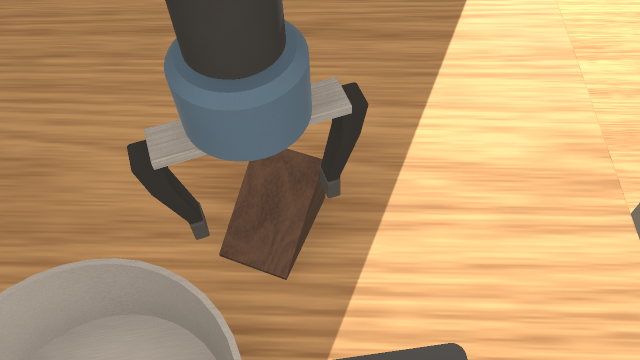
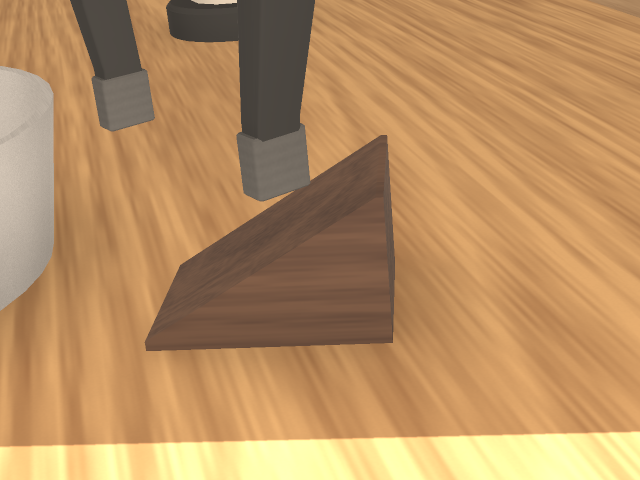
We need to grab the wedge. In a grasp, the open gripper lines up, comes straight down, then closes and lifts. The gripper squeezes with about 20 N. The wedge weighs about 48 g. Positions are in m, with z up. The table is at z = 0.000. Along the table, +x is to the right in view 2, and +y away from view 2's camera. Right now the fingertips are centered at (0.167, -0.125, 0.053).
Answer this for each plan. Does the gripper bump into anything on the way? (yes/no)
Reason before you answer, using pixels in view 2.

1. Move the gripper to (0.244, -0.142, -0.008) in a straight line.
Path of the gripper's tip: (194, 152) to (490, 355)
Height above the table: 0.053 m to -0.008 m
After 0.048 m, a finger hits the wedge at (281, 206).
Answer: yes
